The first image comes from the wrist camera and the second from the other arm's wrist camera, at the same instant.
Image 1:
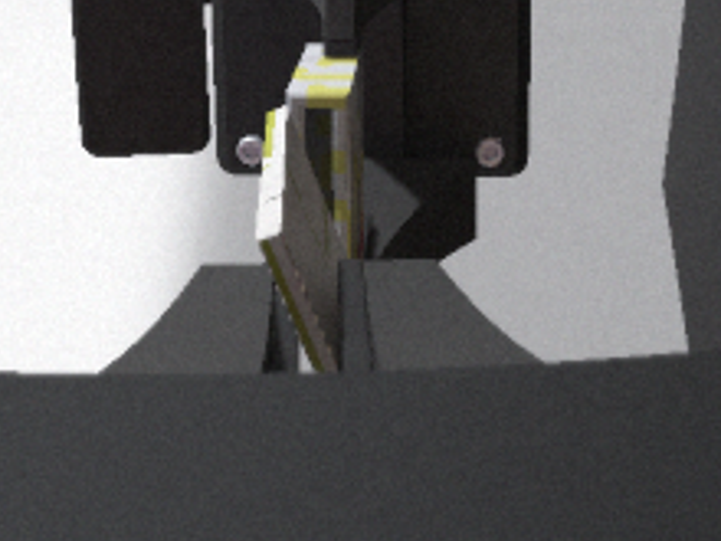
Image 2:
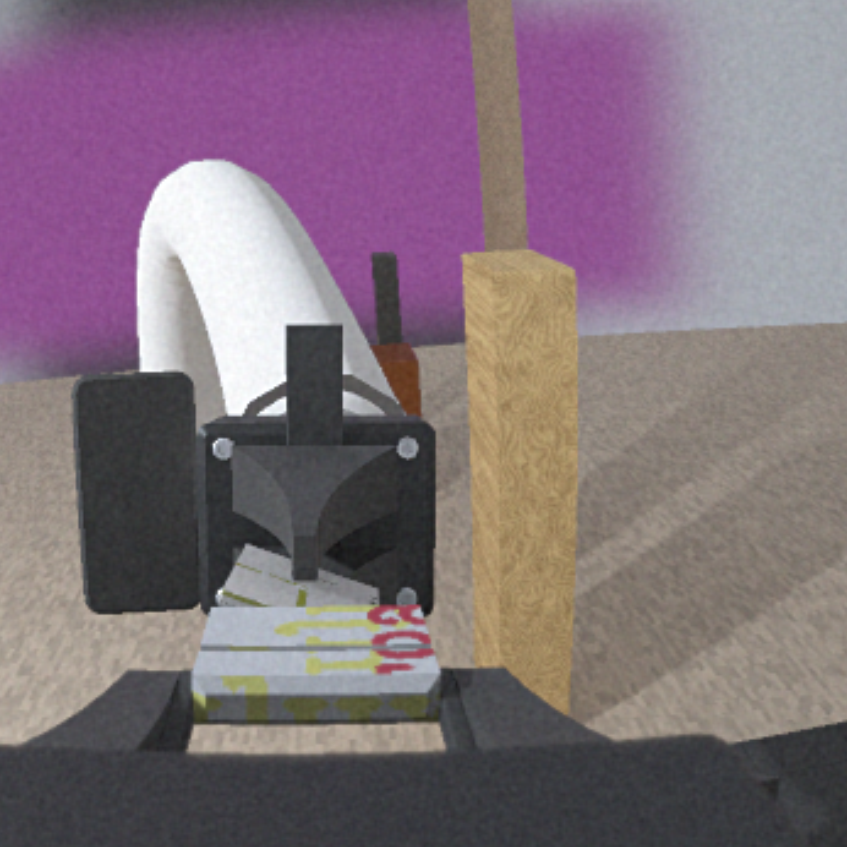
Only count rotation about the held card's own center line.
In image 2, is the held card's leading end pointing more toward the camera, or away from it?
Toward

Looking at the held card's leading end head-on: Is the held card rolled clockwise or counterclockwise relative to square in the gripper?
Clockwise

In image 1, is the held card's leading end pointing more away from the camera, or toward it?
Away
